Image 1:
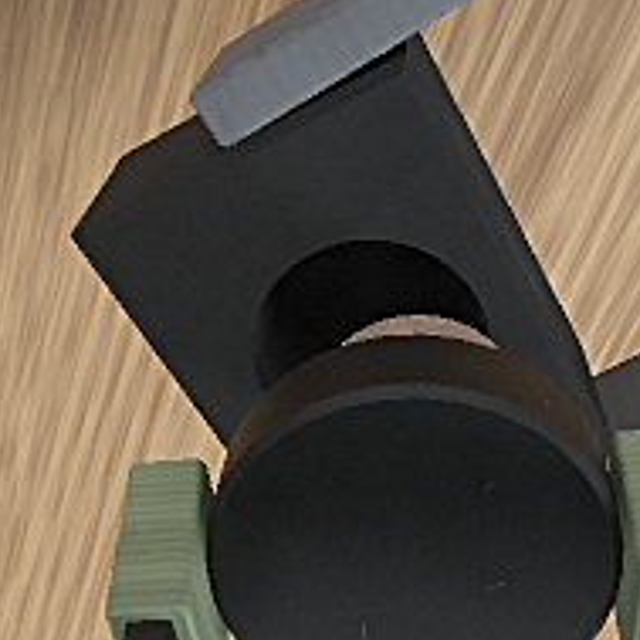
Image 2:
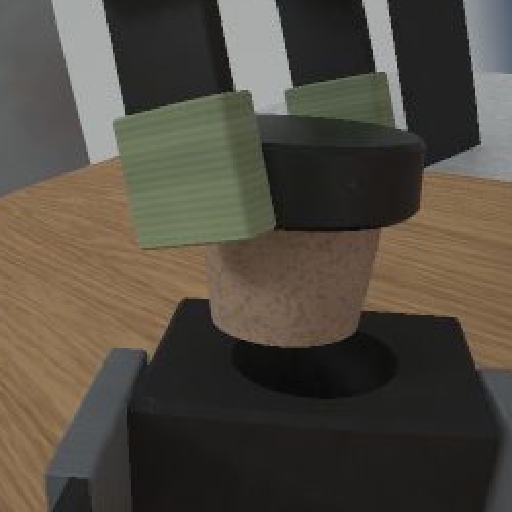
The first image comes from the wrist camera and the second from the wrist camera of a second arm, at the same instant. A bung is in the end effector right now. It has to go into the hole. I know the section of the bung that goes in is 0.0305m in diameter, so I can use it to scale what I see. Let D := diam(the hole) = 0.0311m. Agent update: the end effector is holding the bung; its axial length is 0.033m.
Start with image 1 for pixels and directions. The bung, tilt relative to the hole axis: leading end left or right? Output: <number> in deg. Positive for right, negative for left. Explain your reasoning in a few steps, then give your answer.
Leading end at [419, 409]
30 mm back along its center line: [415, 553]
If it were straight, that would be at [426, 548]
The difference has a component of 11.4 px left
At about 9.67 px/mm, that's 11.4 / 9.67 = 1.2 mm
Its rear end leans asin(1.2 / 30) = 2° that way, so its leading end points right
Answer: 2
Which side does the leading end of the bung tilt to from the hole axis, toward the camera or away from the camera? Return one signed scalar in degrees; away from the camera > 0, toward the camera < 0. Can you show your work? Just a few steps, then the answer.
If it were straight, the bung would be seen about 29° from end-on
It's seen about 30° from end-on
Its rear end leans 30 - 29 = 1° away from the camera, so its leading end points toward the camera
Answer: -1
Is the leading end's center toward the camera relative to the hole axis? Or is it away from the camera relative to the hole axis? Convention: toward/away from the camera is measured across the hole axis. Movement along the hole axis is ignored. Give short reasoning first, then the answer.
Image 1: leading end at [419, 409], hole at [372, 352]
Image 2: leading end at [285, 317], hole at [315, 356]
Let g be the gap along the axis, d the offset away from image 1's camera, and s the offset to the right in image 1
s ≈ 5.8 mm
In image 1 it looks 6.9 mm out along the axis: 0.44 g + 0.9 d - 0.04 s = 6.9
In image 2 it looks 6.5 mm out along the axis: 0.89 g + 0.21 d - 0.4 s = 6.5
Solving: g = 9.1 mm, d = 3.5 mm
Answer: Away
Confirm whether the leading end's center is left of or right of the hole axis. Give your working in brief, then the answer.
Leading end at [419, 409], hole at [372, 352]
Gap along the axis ≈ 9.1 mm
Pushed straight in, it lands at [417, 376]
Its miss has a component of 44.4 px right
Scale that way ≈ 7.64 px/mm
Offset = 44.4 / 7.64 = 5.8 mm
Answer: Right
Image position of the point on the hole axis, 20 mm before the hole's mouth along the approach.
[371, 428]
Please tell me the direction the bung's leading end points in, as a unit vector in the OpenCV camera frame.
[-0.02, -0.51, 0.86]
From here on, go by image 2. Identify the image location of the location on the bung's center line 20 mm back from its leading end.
[291, 206]
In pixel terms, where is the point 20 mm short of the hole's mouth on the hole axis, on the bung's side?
[323, 254]
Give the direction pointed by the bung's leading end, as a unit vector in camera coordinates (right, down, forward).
[-0.06, 0.95, 0.32]
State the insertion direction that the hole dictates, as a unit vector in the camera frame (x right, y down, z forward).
[-0.05, 0.93, 0.36]
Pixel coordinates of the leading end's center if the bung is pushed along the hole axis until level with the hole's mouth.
[282, 362]
